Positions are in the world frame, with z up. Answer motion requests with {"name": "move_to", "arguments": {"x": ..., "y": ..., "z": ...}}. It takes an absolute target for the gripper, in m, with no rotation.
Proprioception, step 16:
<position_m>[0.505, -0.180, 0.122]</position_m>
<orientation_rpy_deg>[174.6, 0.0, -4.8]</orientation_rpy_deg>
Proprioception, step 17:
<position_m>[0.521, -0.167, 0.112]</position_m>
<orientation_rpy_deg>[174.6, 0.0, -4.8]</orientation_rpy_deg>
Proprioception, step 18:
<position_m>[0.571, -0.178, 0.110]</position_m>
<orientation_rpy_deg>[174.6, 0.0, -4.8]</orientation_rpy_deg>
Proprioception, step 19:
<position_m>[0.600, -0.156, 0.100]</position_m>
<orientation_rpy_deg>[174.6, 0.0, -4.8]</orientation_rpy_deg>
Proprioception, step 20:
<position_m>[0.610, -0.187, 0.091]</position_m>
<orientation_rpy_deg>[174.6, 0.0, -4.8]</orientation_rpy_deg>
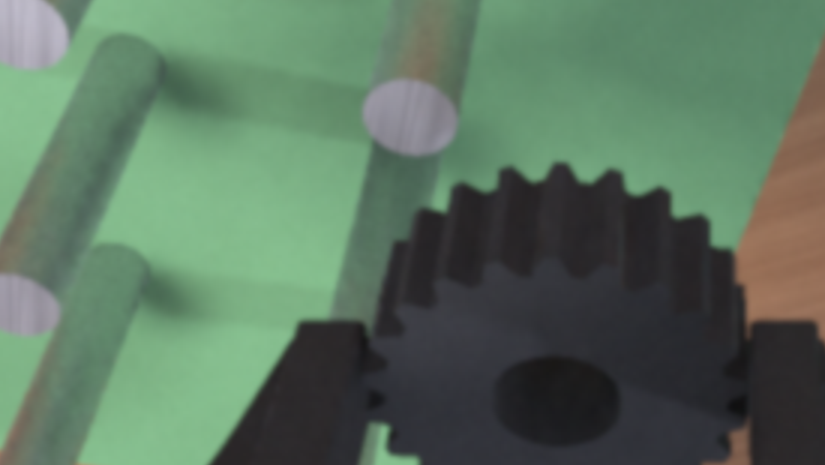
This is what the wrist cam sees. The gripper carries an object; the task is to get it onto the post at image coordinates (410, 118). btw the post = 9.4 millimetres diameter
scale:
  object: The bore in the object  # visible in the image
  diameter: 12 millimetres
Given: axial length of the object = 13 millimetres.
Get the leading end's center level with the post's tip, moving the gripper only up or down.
{"name": "move_to", "arguments": {"x": 0.610, "y": -0.187, "z": 0.075}}
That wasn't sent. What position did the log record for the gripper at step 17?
[0.521, -0.167, 0.112]
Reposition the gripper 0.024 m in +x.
{"name": "move_to", "arguments": {"x": 0.634, "y": -0.187, "z": 0.091}}
